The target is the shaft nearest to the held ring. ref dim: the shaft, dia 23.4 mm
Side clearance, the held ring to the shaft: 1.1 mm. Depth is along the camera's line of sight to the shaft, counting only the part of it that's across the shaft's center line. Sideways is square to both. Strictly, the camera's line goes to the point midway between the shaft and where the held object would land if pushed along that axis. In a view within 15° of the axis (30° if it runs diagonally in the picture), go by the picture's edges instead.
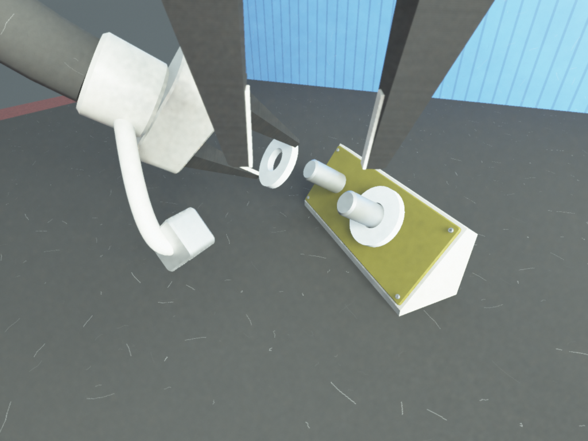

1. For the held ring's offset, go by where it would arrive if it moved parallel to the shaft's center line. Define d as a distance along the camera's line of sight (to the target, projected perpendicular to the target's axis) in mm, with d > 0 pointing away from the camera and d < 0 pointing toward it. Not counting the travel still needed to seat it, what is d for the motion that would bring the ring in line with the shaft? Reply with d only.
-12.5
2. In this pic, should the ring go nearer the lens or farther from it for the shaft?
Nearer
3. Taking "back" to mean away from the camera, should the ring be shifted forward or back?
forward
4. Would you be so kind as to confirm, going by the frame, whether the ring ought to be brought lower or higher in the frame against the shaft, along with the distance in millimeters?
Higher, 6.7 mm
